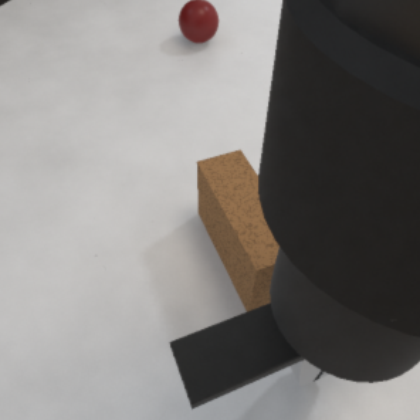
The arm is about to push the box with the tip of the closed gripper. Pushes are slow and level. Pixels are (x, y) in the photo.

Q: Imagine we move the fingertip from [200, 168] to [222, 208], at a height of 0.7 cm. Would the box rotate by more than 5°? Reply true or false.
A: false
